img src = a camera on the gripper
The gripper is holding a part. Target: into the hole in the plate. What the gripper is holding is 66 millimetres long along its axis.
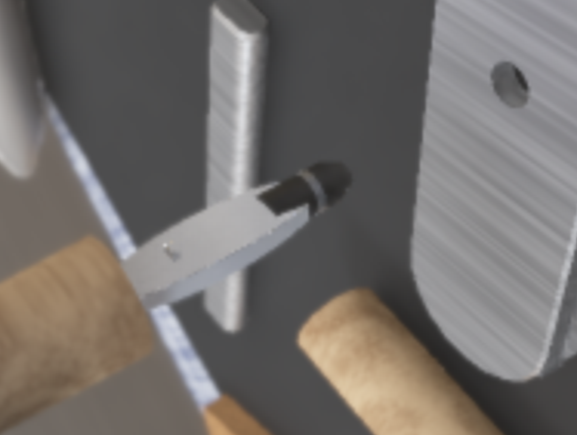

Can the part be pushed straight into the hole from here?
Yes. It's lined up and straight, so push it straight in.
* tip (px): (343, 174)
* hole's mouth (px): (509, 84)
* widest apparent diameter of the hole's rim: 51 px
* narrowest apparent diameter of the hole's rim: 33 px
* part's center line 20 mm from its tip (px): (152, 276)
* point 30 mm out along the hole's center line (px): (224, 238)

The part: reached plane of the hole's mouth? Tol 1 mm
no
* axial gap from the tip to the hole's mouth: 17.5 mm
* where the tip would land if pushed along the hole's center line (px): (509, 84)
